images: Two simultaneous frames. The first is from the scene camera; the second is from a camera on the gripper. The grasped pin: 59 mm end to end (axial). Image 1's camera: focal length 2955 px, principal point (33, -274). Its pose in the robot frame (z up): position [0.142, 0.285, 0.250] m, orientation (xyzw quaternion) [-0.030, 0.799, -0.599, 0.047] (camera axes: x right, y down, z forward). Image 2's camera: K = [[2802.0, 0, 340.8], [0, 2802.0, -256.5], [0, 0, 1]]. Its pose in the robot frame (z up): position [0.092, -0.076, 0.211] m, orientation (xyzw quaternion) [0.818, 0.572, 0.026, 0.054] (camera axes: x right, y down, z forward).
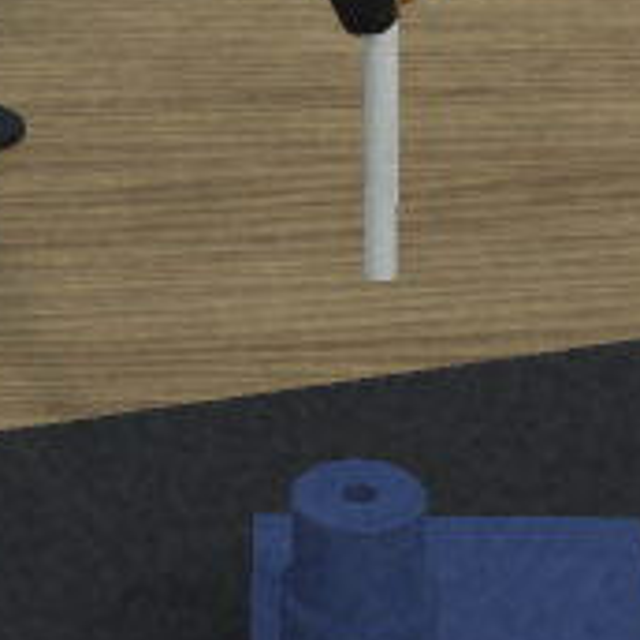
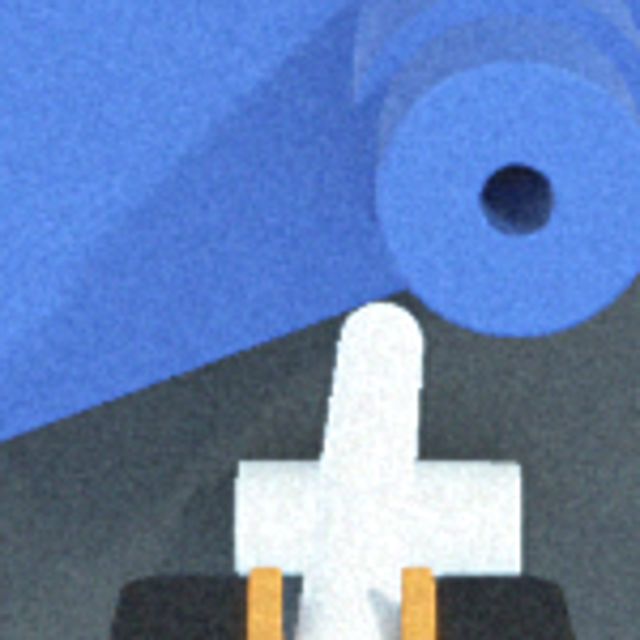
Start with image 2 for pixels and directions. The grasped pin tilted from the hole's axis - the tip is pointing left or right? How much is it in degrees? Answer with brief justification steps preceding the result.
Tip at (381, 343)
30 mm back along its center line: (358, 558)
If it were straight, that would be at (377, 560)
The difference has a component of 18.6 px left
At about 21.89 px/mm, that's 18.6 / 21.89 = 0.8 mm
Its back end leans asin(0.8 / 30) = 2° that way, so its tip points right
Final answer: 2 degrees right
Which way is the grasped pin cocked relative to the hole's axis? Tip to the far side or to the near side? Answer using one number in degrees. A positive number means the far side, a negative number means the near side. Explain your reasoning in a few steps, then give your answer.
If it were straight, the grasped pin would be seen about 19° from end-on
It's seen about 19° from end-on
Its back end leans 19 - 19 = 0°
Final answer: 0
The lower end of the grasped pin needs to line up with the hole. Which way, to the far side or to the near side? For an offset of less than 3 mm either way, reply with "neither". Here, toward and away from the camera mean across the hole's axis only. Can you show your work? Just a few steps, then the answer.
Image 2: tip at (381, 343), hole at (517, 201)
Image 1: tip at (380, 274), hole at (358, 492)
Let g be the gap along the axis, d the offset away from image 2's camera, and s the offset to the right in image 2
s ≈ -8.9 mm
In image 2 it looks 6.7 mm out along the axis: 0.28 g + 0.96 d + 0.08 s = 6.7
In image 1 it looks 29.6 mm out along the axis: 0.86 g + 0.14 d - 0.49 s = 29.6
Solving: g = 29.5 mm, d = -0.9 mm
Final answer: neither
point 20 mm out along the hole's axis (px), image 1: (357, 364)
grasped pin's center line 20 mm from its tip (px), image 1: (381, 141)
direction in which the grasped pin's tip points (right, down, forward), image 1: [0.02, 0.97, 0.26]
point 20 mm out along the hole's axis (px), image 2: (531, 295)
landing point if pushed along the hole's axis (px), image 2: (383, 197)
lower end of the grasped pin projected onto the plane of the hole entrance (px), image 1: (381, 462)
